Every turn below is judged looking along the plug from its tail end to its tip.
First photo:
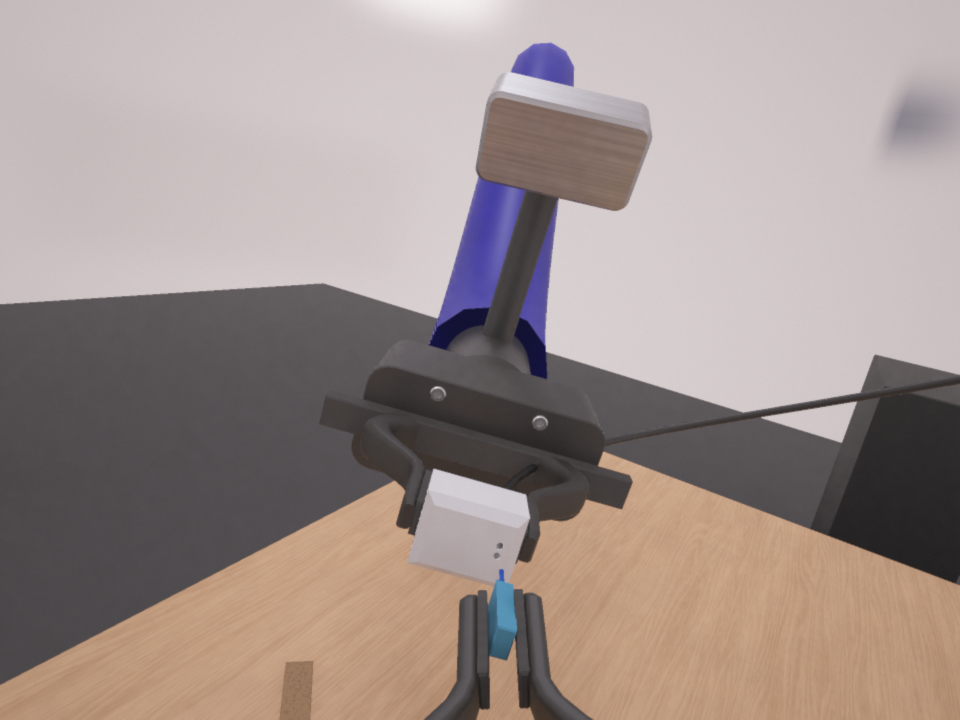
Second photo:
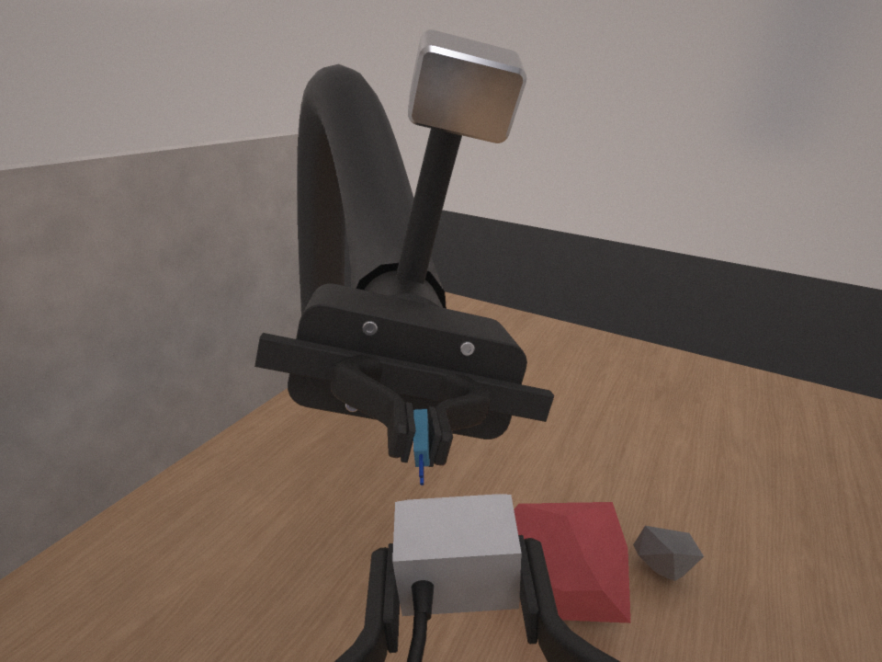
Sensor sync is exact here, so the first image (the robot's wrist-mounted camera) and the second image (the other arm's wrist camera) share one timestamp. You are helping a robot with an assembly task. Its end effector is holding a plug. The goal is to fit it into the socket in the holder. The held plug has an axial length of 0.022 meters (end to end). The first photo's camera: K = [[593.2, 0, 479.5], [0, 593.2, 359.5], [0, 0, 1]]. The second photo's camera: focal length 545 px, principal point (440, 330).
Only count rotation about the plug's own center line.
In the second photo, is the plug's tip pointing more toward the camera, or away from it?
toward
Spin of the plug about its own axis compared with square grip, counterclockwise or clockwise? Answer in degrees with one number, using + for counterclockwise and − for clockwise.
-18.6
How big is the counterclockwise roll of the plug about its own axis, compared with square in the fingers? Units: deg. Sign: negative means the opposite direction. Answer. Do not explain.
-18.6
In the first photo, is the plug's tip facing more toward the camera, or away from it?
away
